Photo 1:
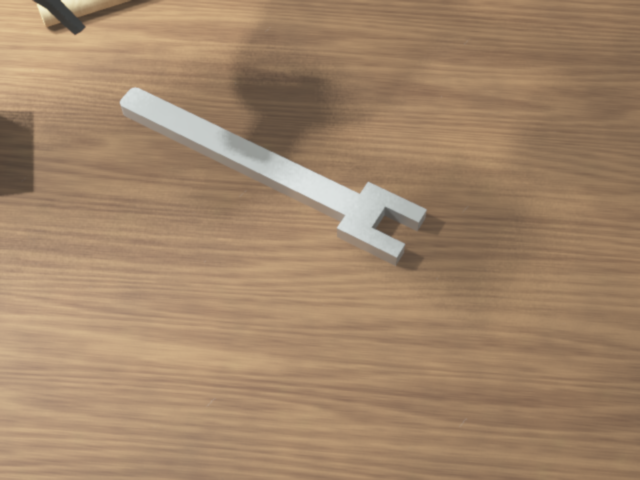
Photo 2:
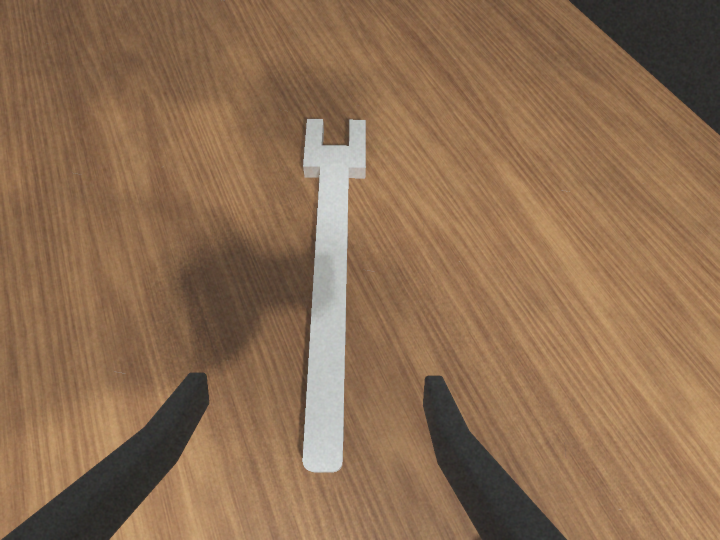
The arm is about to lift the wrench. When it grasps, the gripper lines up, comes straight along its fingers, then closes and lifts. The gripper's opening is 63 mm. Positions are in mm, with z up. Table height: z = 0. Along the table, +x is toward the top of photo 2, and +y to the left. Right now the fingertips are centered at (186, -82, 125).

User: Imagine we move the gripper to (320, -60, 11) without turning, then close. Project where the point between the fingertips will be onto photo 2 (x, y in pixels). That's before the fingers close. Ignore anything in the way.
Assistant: (303, 221)

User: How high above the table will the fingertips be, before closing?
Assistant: 11 mm

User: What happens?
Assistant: It's held firmly, and lifts cleanly.
